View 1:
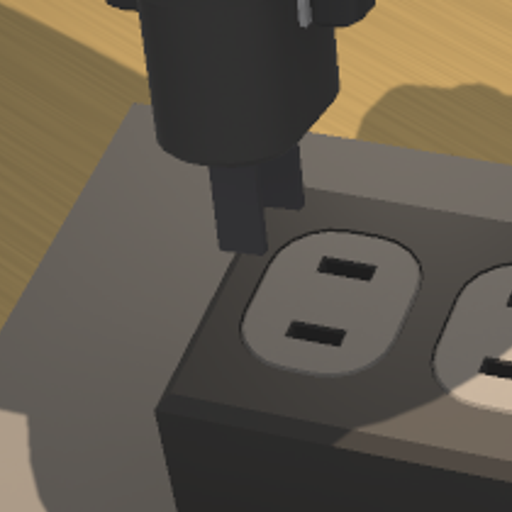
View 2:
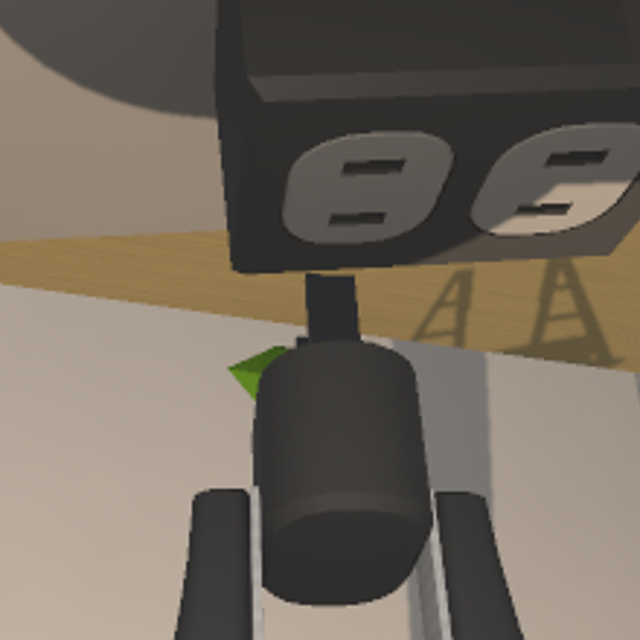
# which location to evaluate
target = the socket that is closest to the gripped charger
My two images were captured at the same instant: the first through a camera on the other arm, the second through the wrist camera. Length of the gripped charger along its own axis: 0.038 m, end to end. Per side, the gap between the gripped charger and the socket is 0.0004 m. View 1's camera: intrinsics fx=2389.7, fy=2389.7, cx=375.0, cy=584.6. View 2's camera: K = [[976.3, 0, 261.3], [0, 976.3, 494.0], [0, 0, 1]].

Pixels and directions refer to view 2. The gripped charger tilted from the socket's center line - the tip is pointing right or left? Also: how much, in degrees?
Right, 2 degrees
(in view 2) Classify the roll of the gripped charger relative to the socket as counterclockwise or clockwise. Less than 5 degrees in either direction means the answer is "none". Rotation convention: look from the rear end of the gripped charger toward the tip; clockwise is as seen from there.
none
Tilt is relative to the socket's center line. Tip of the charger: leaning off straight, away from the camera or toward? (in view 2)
Away
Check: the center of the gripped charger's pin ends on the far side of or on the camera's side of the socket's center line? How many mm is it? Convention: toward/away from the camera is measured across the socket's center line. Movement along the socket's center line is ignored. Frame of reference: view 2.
Far side, 1.9 mm
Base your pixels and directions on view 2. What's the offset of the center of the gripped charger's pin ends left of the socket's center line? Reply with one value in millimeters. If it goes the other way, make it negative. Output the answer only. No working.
7.4
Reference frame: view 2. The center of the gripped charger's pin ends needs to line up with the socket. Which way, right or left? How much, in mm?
Right, 7.4 mm
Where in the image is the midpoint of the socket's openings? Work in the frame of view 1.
[331, 300]
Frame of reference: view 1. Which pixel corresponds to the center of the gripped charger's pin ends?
[263, 229]
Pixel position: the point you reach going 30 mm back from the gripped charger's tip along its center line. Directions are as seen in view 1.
[237, 12]
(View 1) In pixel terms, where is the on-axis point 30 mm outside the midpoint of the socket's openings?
[309, 131]
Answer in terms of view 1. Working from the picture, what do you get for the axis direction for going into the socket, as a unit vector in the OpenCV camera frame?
[0.08, 0.62, 0.78]
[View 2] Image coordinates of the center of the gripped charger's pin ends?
[323, 308]
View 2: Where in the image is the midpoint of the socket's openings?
[364, 194]
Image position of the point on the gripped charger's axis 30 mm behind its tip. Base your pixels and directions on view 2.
[336, 504]
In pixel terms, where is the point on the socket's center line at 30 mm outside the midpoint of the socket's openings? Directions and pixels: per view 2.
[392, 403]
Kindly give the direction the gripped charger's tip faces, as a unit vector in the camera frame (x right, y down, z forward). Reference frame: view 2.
[-0.02, -0.87, 0.49]
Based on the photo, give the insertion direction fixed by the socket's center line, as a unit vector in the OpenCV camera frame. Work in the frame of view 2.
[-0.09, -0.97, 0.24]
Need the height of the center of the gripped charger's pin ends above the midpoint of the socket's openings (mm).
14.8 mm
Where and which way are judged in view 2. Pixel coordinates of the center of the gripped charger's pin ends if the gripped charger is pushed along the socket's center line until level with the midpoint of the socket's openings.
[311, 210]
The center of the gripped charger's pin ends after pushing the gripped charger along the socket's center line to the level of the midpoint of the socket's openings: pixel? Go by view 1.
[275, 309]
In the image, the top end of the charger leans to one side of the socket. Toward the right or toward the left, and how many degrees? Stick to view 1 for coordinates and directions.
Toward the right, 2°
